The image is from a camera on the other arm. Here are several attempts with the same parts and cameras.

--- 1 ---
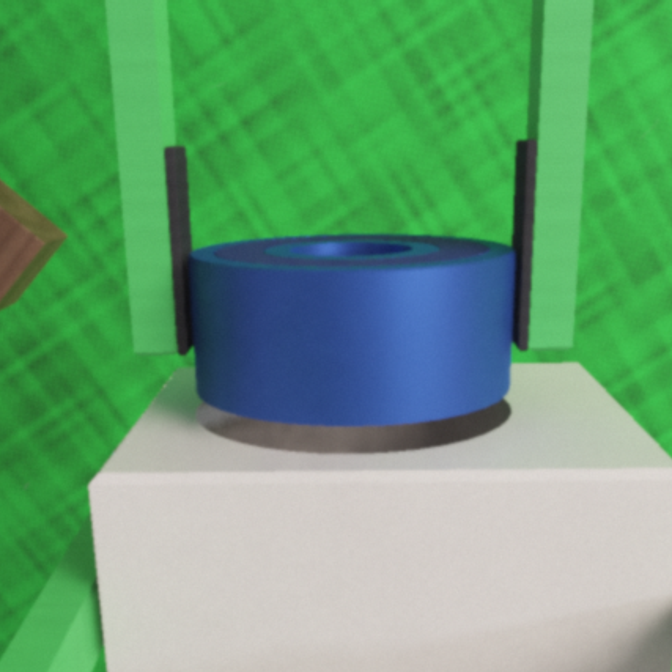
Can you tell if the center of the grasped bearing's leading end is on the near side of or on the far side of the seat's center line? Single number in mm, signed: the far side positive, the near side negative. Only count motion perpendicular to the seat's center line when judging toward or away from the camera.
0
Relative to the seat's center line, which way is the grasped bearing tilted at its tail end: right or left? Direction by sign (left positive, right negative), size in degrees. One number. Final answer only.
0
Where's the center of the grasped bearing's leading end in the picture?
(352, 383)
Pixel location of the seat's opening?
(352, 406)
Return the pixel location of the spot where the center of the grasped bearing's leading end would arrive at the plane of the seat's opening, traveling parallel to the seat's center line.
(352, 406)
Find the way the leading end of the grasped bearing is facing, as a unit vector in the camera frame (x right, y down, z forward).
[0.02, 0.95, 0.32]

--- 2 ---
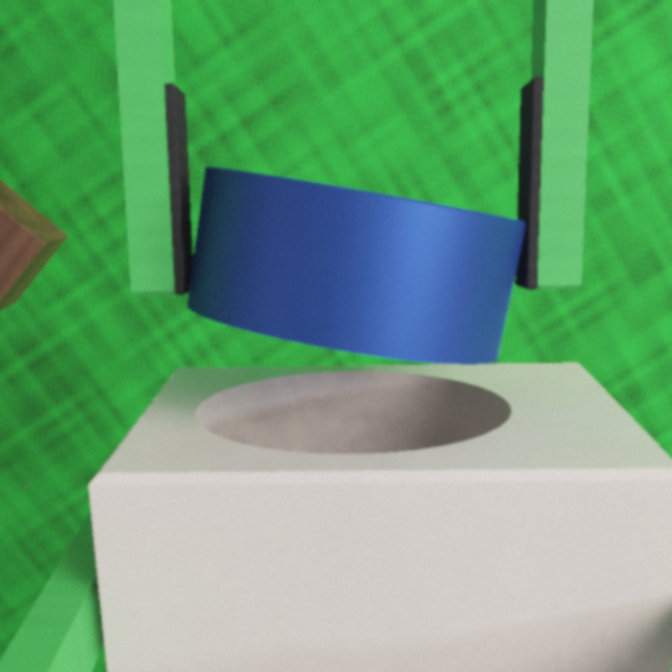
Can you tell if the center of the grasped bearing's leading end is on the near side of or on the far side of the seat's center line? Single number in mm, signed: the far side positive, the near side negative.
2
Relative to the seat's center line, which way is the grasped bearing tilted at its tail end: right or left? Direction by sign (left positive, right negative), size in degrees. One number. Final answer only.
-11
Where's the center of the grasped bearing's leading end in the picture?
(342, 330)
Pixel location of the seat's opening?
(352, 406)
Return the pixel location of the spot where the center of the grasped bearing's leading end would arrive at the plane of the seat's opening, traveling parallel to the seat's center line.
(343, 403)
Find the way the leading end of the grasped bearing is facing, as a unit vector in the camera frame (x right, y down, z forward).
[-0.17, 0.95, 0.25]

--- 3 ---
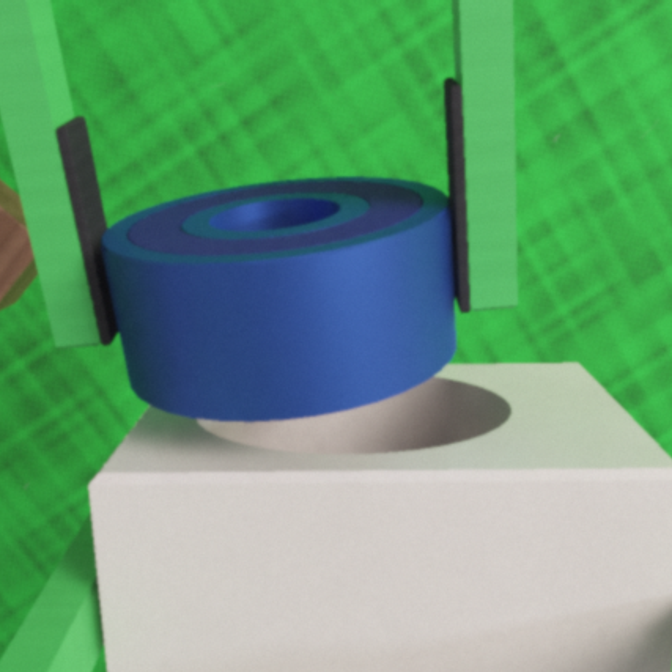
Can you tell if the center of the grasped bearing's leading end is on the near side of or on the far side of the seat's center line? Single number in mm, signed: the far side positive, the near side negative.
-6
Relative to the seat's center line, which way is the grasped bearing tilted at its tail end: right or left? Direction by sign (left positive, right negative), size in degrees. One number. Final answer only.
5
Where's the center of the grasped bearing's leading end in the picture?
(292, 353)
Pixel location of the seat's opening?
(352, 406)
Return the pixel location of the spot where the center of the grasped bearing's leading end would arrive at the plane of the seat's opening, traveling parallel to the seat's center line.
(294, 418)
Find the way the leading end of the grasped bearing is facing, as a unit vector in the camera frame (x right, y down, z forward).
[0.10, 0.89, 0.45]

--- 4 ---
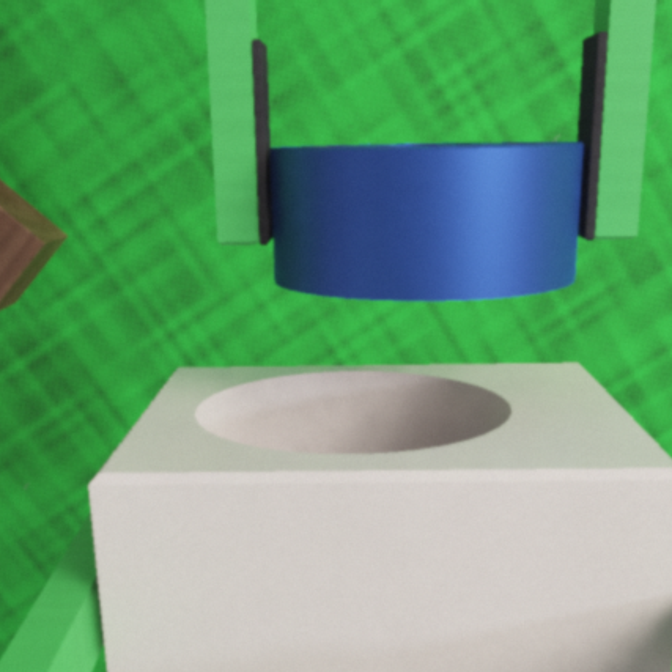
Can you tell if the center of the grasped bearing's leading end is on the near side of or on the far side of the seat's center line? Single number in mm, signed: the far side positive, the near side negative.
12
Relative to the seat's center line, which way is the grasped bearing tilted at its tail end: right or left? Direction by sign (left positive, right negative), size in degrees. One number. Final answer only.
0
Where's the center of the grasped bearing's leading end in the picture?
(422, 277)
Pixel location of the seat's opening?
(352, 406)
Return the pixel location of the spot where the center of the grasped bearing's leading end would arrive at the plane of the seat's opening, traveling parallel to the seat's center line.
(421, 386)
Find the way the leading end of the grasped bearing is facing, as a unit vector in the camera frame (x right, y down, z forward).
[0.02, 0.95, 0.32]

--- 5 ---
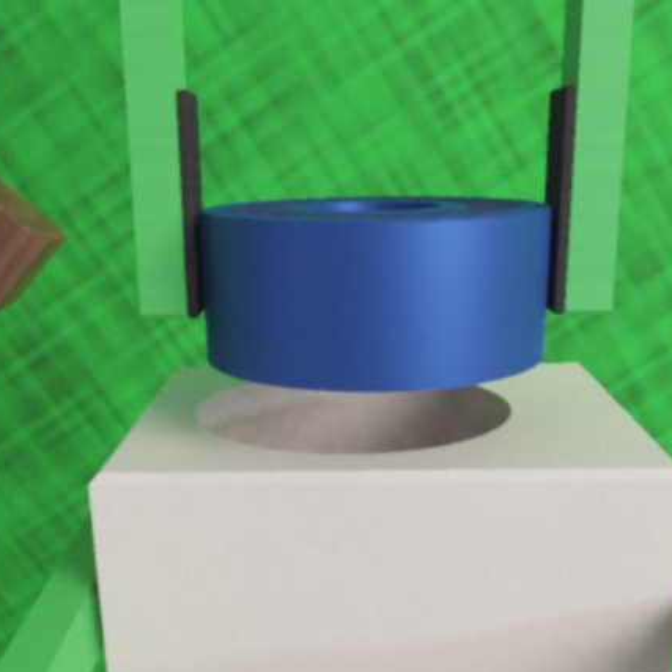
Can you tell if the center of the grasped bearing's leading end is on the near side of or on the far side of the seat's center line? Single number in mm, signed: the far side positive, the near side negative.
-8
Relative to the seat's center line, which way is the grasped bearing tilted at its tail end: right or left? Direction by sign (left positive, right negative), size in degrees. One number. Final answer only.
0
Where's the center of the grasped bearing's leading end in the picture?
(374, 351)
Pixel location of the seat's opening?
(352, 406)
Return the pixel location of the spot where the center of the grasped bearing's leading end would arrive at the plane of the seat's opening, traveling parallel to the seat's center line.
(374, 421)
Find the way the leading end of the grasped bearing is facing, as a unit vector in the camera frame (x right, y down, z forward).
[0.02, 0.95, 0.32]

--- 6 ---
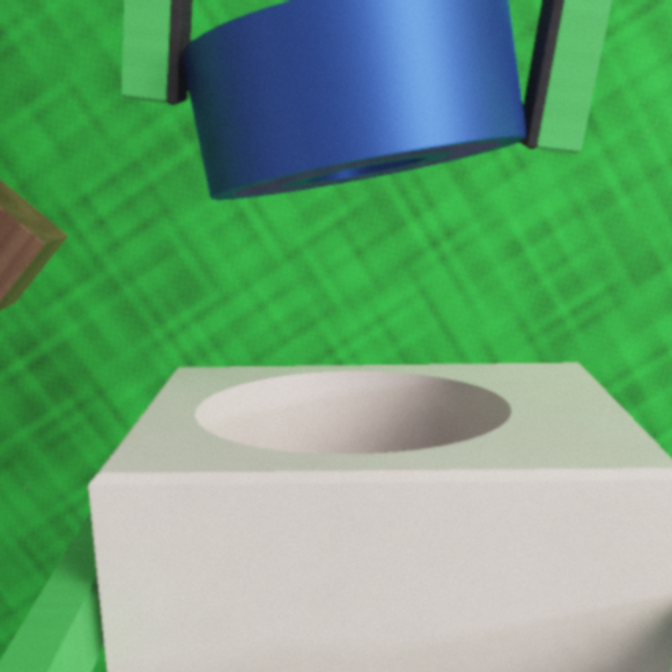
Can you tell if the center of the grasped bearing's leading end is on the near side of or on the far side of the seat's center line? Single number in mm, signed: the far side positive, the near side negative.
7
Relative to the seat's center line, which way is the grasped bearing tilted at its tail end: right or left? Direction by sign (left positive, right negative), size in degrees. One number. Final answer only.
9
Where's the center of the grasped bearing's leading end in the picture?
(366, 170)
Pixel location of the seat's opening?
(352, 406)
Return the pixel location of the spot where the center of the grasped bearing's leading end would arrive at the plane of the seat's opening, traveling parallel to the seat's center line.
(367, 395)
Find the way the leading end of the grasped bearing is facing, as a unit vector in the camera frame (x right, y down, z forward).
[0.18, 0.96, 0.22]
